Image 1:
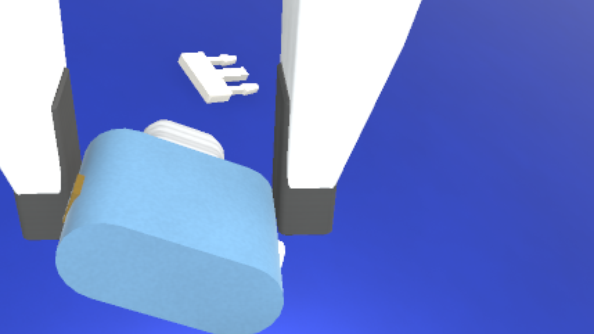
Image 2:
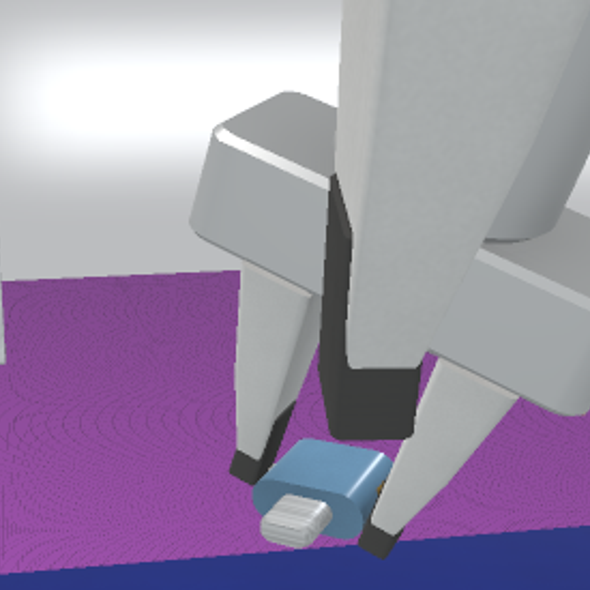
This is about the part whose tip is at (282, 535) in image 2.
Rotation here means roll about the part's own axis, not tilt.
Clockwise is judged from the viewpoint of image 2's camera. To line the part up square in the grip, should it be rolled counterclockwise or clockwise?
Clockwise
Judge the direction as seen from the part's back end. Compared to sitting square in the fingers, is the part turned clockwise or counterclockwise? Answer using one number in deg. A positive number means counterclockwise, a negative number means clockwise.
-22
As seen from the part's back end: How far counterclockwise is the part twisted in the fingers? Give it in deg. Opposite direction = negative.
-22
